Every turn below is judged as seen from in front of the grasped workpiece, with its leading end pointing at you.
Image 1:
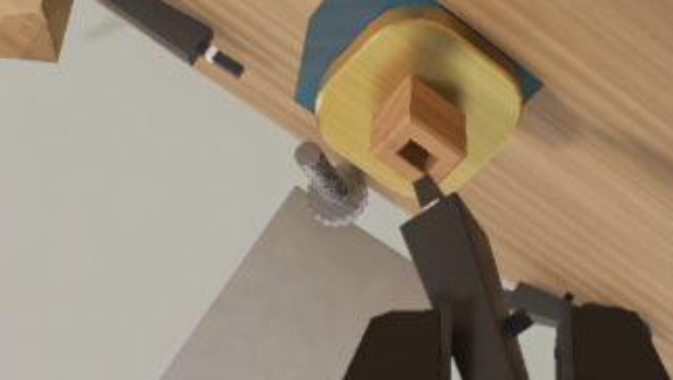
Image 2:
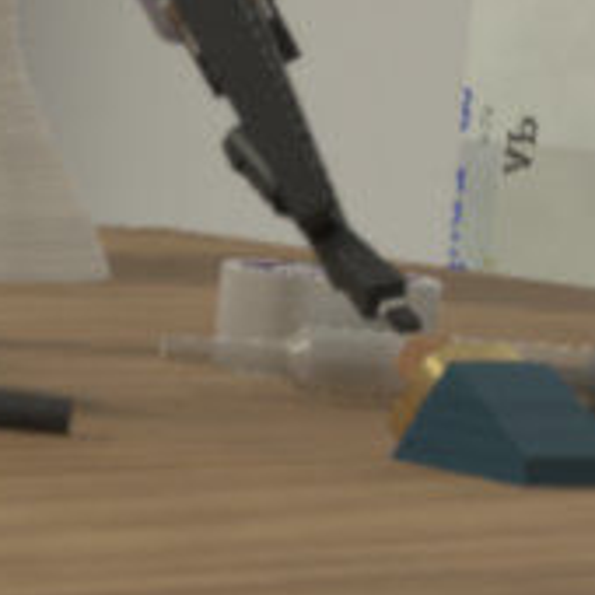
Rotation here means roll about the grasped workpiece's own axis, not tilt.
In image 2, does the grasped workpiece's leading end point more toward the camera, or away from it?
toward
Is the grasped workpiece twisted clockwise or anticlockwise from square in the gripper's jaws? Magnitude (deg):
clockwise, 32°
